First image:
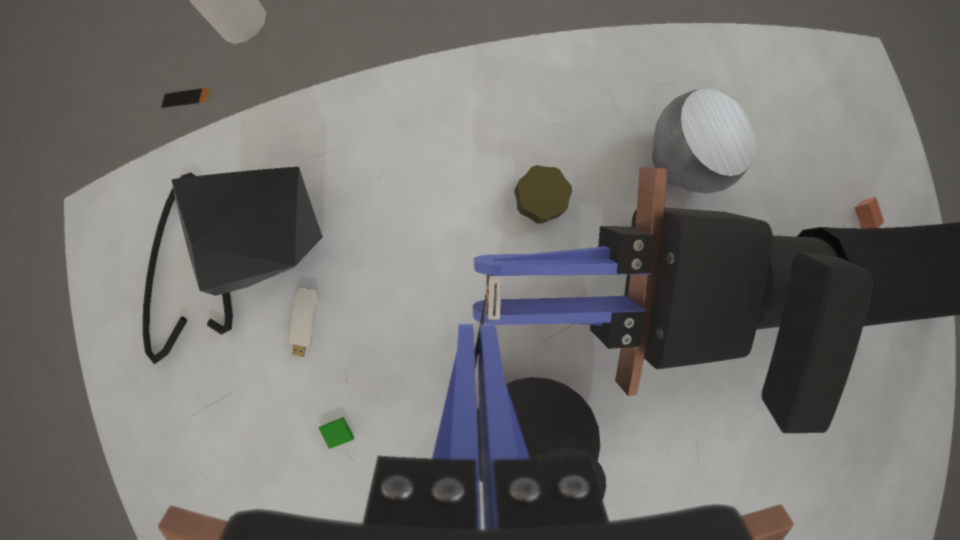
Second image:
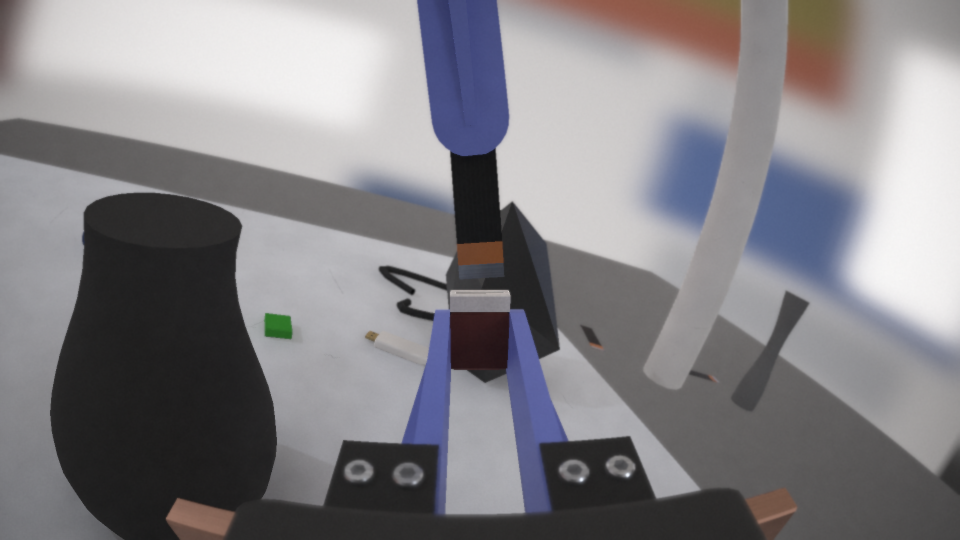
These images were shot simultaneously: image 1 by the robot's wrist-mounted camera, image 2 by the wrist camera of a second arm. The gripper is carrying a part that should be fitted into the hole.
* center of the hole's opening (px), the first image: [495, 299]
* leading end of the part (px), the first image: [486, 300]
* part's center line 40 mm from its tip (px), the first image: [476, 352]
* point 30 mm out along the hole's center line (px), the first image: [501, 329]
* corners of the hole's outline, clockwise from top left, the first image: [494, 283], [497, 283], [495, 315], [493, 315]
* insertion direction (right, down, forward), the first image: [0.00, -0.25, 0.97]
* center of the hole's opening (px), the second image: [479, 292]
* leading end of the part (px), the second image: [481, 277]
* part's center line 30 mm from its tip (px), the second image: [474, 170]
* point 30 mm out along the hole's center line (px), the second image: [481, 182]
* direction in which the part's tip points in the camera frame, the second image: [0.07, 0.98, 0.17]
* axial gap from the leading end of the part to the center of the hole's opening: 3 mm
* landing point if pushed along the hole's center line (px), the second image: [481, 288]
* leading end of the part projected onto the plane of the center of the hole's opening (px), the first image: [485, 298]
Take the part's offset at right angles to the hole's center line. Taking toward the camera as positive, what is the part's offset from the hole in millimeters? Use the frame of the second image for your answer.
-4 mm
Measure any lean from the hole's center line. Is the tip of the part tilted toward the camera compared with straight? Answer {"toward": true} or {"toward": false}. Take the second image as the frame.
{"toward": true}
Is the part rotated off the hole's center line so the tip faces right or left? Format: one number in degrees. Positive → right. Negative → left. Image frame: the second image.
4
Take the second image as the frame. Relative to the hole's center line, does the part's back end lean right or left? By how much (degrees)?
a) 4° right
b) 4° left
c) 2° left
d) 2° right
b
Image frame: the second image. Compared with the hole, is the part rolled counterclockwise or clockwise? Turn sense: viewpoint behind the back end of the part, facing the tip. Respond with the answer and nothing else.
clockwise
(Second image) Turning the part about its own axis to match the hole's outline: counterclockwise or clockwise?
counterclockwise
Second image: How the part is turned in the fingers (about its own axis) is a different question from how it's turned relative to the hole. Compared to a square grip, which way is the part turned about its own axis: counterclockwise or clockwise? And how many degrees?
clockwise, 3°
